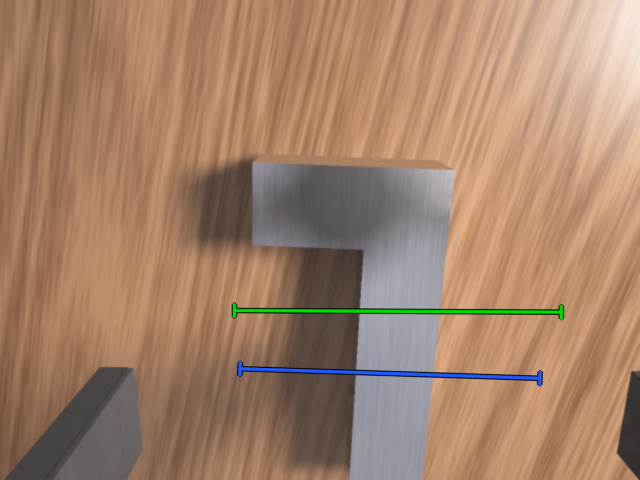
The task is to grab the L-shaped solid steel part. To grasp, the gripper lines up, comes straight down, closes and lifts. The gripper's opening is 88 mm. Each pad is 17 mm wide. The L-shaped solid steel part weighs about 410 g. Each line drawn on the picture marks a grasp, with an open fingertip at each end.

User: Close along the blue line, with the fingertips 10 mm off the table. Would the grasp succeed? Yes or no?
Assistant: Yes
